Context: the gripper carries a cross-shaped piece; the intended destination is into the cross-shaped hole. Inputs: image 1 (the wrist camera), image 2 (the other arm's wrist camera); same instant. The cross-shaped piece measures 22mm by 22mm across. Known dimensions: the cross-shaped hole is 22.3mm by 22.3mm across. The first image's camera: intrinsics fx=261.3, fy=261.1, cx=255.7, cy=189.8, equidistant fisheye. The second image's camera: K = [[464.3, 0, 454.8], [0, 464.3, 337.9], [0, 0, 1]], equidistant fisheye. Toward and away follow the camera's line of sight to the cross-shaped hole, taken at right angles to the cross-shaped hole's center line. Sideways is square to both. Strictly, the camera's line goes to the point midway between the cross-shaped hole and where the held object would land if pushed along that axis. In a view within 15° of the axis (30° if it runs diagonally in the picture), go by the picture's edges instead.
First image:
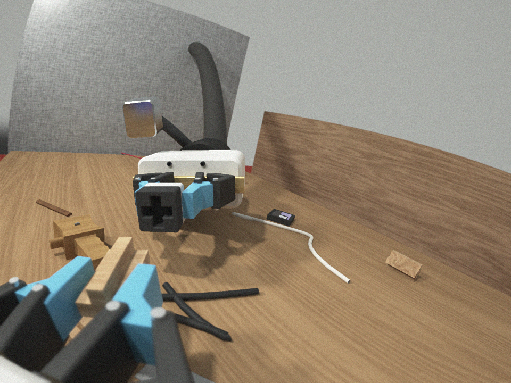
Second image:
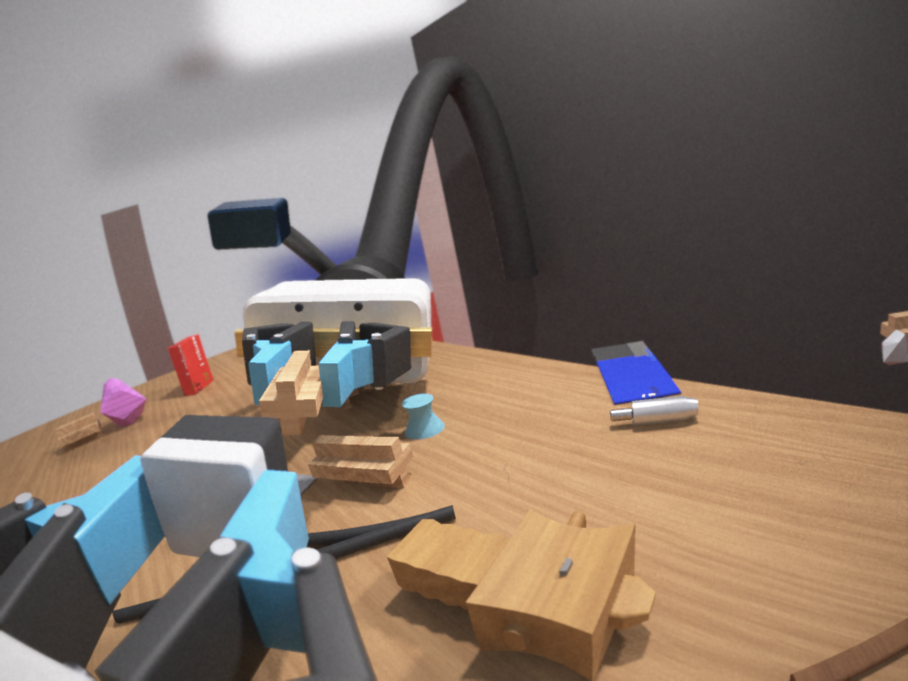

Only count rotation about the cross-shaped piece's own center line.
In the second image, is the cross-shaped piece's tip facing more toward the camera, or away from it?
toward

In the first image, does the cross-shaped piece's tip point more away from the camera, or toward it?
away
